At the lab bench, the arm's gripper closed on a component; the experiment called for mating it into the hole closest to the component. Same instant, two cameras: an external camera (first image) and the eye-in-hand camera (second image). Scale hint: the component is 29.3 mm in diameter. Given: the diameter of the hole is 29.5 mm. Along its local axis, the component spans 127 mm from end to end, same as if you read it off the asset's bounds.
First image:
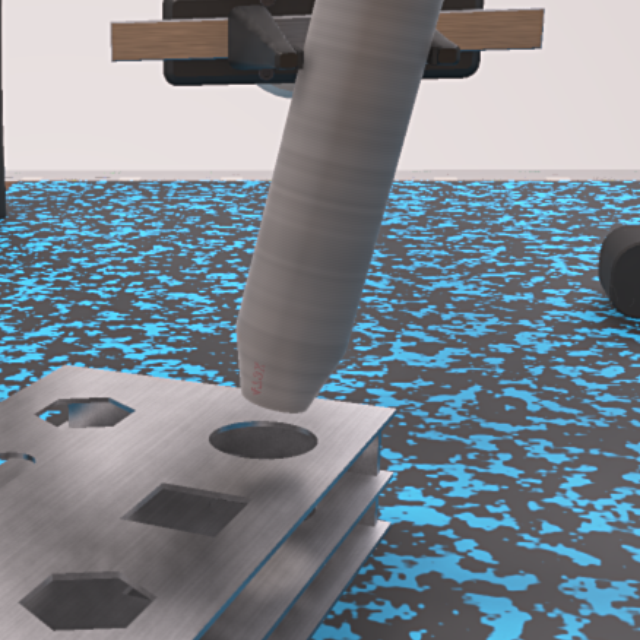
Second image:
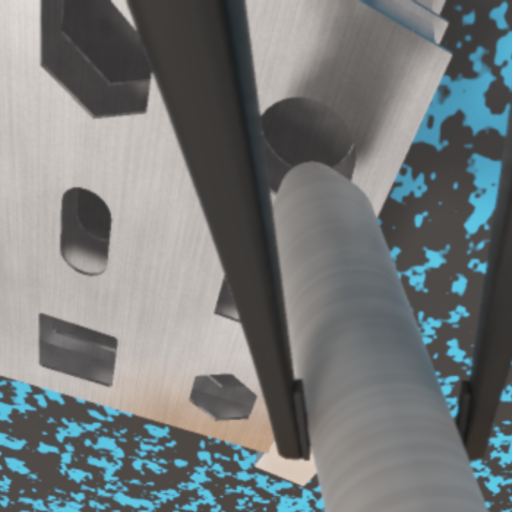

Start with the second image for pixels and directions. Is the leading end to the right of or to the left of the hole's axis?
right

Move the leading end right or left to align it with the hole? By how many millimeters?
3.4 mm left

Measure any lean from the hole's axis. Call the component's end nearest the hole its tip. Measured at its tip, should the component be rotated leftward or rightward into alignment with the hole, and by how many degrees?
Rightward, 12.5°

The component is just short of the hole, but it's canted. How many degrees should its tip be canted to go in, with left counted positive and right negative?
-12.5°

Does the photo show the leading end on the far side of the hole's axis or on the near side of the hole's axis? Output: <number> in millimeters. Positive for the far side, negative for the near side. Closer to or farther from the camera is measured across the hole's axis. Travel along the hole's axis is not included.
3.5
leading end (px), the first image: [274, 400]
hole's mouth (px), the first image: [263, 439]
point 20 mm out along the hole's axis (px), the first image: [264, 369]
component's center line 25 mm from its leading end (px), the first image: [297, 311]
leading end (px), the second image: [311, 196]
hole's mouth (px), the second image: [303, 156]
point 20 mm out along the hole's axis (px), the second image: [298, 195]
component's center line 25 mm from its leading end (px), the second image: [326, 248]
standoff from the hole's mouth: 12.8 mm
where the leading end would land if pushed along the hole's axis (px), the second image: [314, 171]
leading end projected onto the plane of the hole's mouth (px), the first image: [273, 444]

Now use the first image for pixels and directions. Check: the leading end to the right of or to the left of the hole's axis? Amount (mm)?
2.9 mm right

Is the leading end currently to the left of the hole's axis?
no
